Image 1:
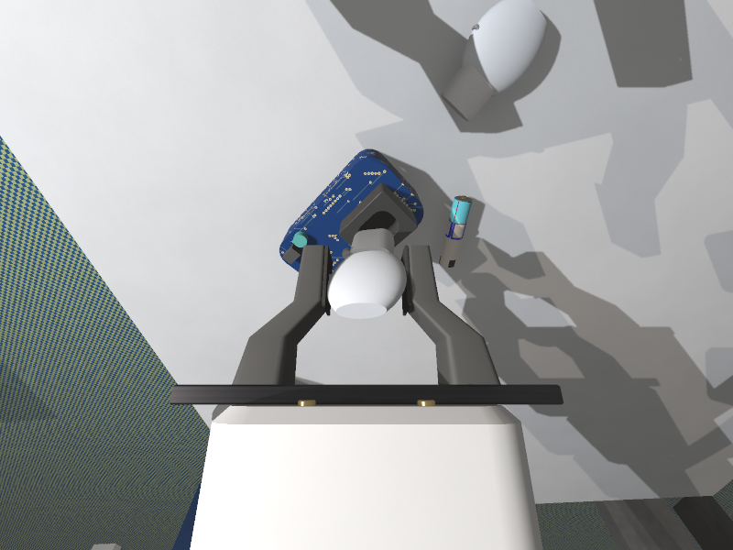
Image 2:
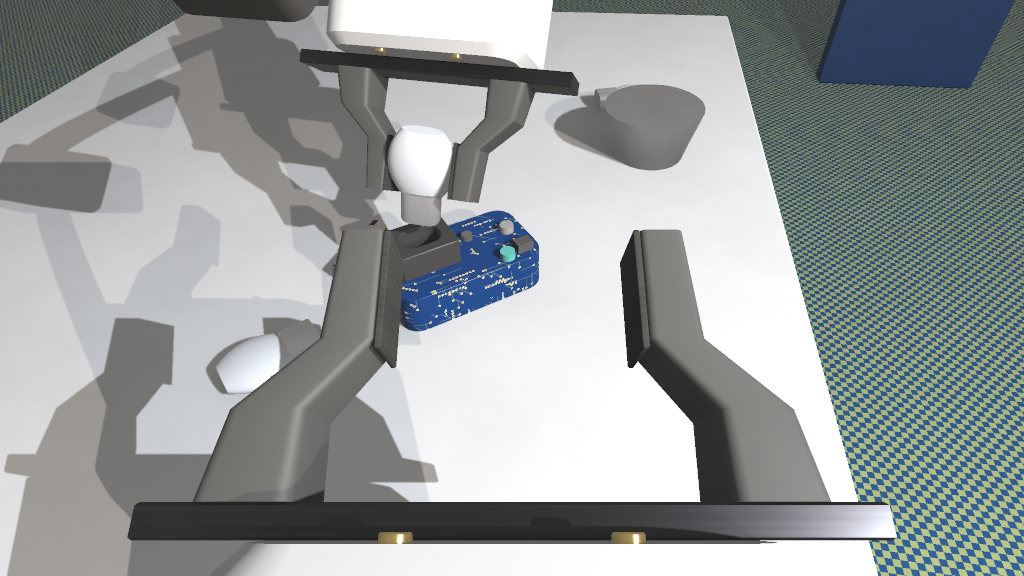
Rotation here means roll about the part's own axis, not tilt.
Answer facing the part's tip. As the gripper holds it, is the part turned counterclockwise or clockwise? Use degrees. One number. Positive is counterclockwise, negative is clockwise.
-11
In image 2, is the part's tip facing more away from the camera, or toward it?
Away
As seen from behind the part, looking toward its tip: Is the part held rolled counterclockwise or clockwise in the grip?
Counterclockwise
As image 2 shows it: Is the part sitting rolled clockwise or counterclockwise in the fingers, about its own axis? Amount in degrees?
11° counterclockwise
